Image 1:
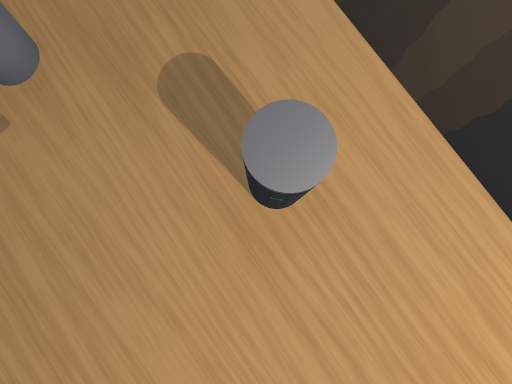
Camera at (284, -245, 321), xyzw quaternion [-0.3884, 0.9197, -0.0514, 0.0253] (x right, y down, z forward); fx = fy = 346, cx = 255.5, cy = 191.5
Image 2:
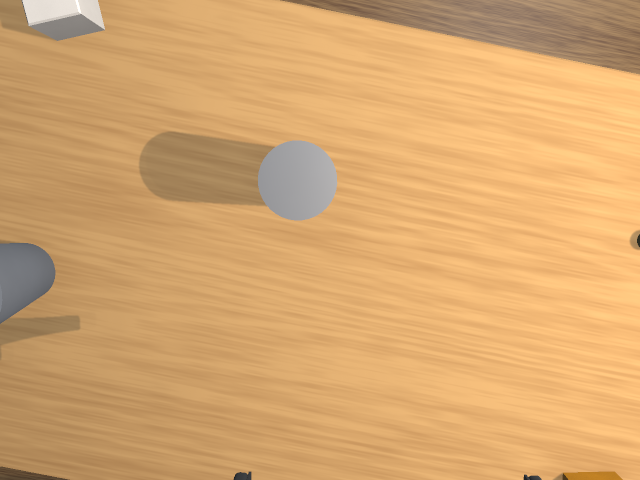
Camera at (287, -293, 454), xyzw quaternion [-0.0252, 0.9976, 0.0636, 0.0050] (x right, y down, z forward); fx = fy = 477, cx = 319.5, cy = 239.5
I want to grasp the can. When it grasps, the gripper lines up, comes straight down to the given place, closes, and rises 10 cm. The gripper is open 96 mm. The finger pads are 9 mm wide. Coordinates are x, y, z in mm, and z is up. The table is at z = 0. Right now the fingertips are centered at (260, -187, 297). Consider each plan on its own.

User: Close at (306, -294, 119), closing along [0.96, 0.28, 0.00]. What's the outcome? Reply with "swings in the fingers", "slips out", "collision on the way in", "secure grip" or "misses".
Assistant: secure grip

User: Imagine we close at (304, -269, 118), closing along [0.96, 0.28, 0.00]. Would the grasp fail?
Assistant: Yes.

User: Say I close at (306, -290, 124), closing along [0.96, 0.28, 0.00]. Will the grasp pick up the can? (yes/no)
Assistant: yes

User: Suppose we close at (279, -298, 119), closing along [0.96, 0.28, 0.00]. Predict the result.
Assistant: A finger hits the can on the way in.
